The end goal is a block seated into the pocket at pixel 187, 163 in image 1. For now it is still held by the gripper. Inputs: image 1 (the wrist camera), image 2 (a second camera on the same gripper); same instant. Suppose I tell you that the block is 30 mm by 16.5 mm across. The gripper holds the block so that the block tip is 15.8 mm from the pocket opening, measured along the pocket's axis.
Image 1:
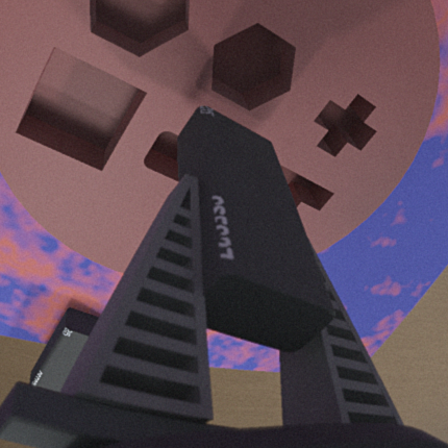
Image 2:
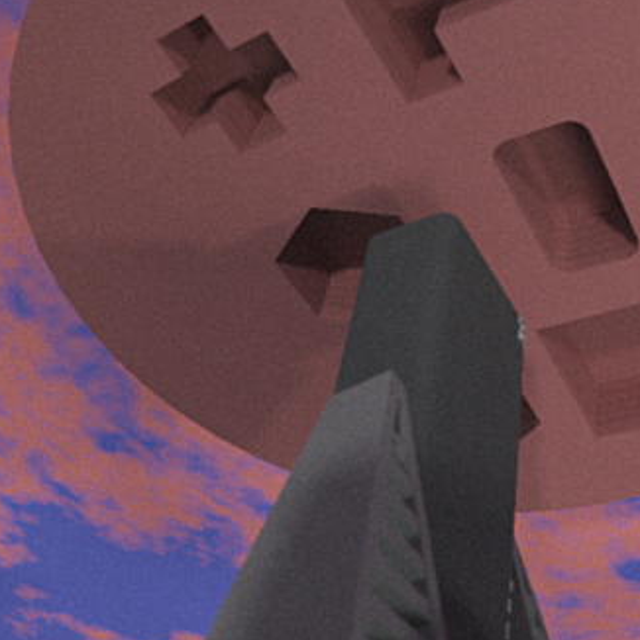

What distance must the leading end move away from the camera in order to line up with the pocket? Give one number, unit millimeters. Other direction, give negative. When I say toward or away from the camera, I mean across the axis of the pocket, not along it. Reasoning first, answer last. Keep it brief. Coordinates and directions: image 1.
Image 1: leading end at [225, 142], pocket at [187, 163]
Image 2: leading end at [449, 287], pocket at [569, 201]
Let g be the gap along the axis, d the offset away from image 1's camera, and s the offset to the right in image 1
s ≈ 14.6 mm
In image 1 it looks -5.1 mm out along the axis: 0.52 g + 0.85 d - 0.07 s = -5.1
In image 2 it looks 15.1 mm out along the axis: 0.58 g - 0.74 d - 0.33 s = 15.1
Solving: g = 15.8 mm, d = -14.5 mm
Final answer: +14.5

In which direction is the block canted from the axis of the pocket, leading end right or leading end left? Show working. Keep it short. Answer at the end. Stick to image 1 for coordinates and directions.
Leading end at [225, 142]
50 mm back along its center line: [247, 243]
If it were straight, that would be at [255, 241]
The difference has a component of 7.7 px left
At about 4.11 px/mm, that's 7.7 / 4.11 = 1.9 mm
Its rear end leans asin(1.9 / 50) = 2° that way, so its leading end points right
Final answer: Right
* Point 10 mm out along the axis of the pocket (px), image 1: [189, 178]
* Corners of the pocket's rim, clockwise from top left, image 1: [162, 128], [233, 162], [209, 196], [140, 164]
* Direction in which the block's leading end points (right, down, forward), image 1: [-0.15, -0.58, 0.80]
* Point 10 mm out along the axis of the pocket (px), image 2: [567, 236]
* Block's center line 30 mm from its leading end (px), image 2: [431, 426]
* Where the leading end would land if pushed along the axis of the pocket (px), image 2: [460, 230]
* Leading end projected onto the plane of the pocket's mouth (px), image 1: [219, 121]
